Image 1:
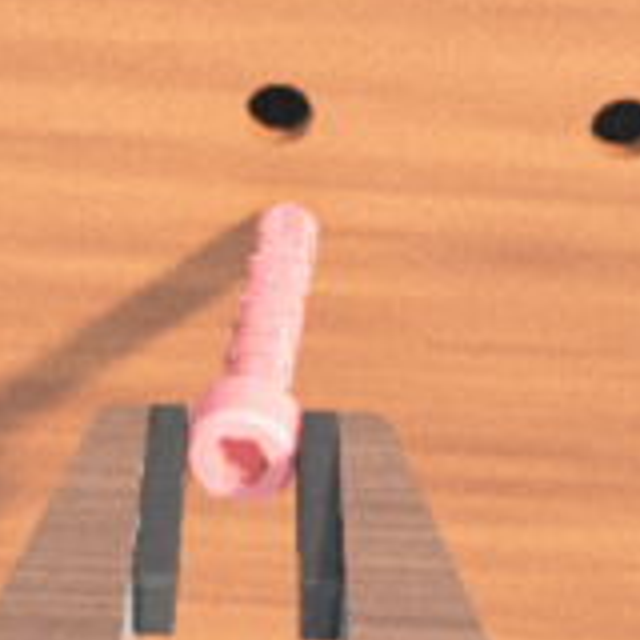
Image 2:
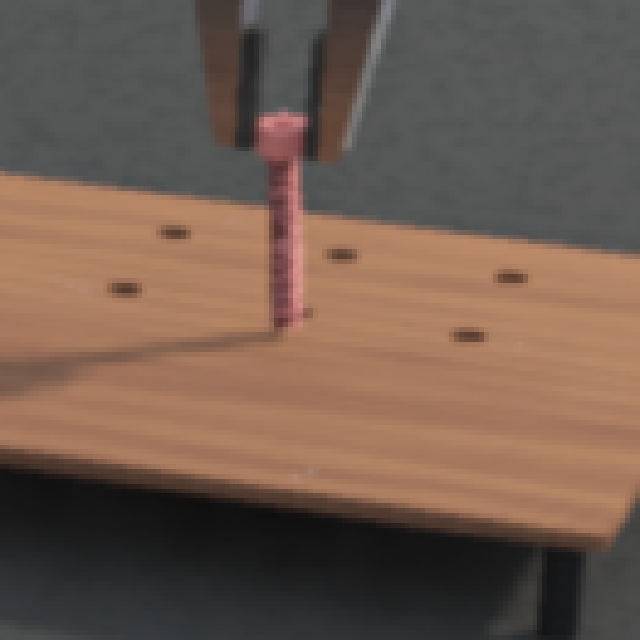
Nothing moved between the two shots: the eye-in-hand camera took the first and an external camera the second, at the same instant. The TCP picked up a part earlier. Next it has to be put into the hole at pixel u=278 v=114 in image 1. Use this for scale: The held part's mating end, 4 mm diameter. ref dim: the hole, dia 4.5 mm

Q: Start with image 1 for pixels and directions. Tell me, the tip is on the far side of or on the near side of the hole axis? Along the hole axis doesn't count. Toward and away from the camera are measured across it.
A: far side
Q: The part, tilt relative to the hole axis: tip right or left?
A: right
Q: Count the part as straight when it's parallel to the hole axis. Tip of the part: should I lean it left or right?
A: Left.
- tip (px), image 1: (287, 229)
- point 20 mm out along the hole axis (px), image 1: (267, 275)
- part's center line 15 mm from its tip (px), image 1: (261, 353)
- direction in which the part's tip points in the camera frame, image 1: [0.13, -0.48, 0.87]
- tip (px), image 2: (285, 325)
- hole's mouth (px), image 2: (294, 312)
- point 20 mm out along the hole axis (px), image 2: (304, 158)
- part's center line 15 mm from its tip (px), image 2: (283, 207)
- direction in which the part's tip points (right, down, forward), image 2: [0.06, 0.89, 0.45]
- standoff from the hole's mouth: 1 mm
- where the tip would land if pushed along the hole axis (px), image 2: (285, 334)
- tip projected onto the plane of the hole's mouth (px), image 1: (288, 220)
